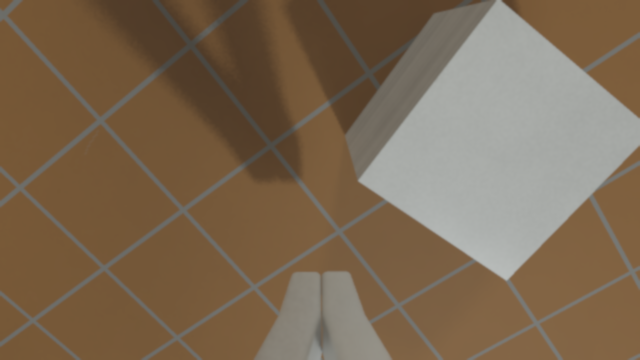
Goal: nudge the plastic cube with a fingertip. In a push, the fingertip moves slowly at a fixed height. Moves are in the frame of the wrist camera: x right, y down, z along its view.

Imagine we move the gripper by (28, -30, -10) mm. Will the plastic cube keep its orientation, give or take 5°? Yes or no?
Yes
